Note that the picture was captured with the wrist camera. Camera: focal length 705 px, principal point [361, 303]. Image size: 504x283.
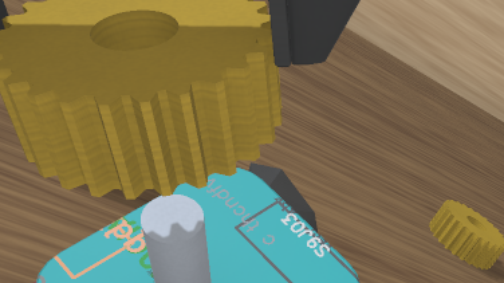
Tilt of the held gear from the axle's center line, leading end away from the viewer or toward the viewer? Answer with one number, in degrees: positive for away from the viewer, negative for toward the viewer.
-13
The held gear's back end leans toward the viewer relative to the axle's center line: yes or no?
No
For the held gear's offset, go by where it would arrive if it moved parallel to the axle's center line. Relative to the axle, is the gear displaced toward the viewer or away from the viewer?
Toward the viewer
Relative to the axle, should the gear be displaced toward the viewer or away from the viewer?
Away from the viewer
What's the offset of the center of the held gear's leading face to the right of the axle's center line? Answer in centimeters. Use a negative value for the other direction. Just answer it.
0.00
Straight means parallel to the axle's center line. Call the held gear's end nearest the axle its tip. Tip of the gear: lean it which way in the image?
Left
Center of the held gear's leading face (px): [155, 119]
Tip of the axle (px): [172, 218]
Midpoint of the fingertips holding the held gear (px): [142, 52]
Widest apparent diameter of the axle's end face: 63 px
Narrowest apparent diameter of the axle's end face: 49 px
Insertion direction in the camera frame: [-0.12, 0.51, 0.85]
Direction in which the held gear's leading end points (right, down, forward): [-0.01, 0.68, 0.73]
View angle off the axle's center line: 38°
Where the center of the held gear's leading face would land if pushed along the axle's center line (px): [174, 227]
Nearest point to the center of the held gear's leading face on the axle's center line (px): [153, 109]
